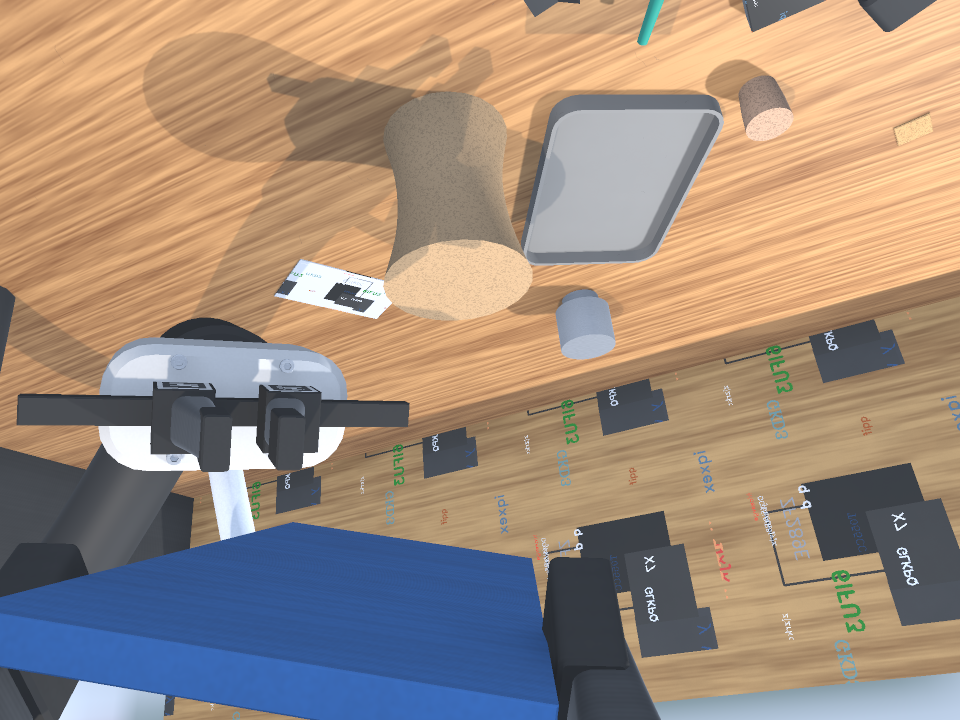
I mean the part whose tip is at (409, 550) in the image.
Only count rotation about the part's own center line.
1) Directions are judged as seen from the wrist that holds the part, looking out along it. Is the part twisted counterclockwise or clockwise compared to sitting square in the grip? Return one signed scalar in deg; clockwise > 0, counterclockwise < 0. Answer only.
6.6
